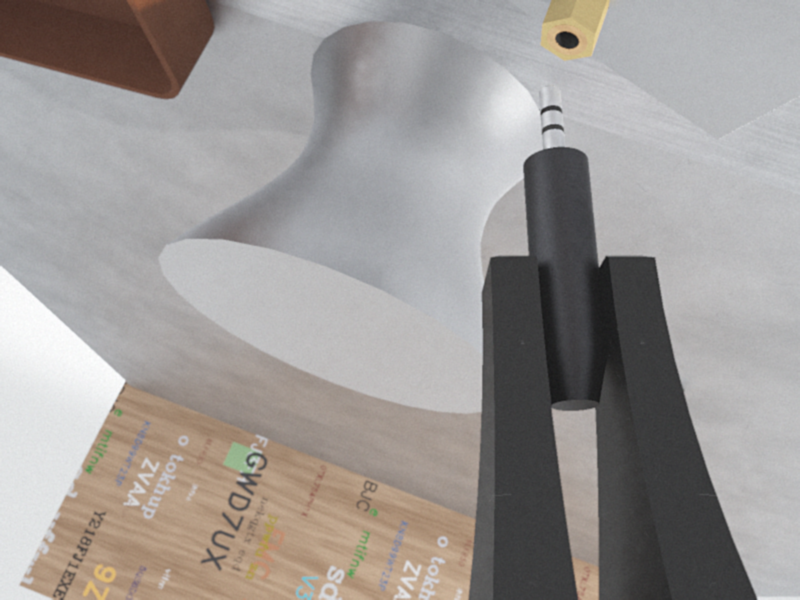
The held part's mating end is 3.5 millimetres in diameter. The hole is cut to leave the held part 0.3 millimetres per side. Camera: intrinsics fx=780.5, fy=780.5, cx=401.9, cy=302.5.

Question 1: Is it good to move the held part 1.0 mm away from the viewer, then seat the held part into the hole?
Not yet. That move goes the wrong way. Tilt the held part's rear end 20 degrees to the left, pivoting on its tip. Move the held part 1.0 mm toward the viewer. Then slide it straight in.
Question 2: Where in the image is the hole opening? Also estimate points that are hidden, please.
[567, 40]
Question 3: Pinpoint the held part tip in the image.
[549, 89]
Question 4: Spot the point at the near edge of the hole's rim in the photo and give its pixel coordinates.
[570, 31]
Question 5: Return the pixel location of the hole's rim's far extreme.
[564, 48]
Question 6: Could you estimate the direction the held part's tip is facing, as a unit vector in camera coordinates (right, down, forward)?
[0.00, -0.93, 0.36]
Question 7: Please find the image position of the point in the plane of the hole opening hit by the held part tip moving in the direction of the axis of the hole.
[566, 43]
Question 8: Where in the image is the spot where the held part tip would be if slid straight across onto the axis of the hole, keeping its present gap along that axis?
[550, 86]
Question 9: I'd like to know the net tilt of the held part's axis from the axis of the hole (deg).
20
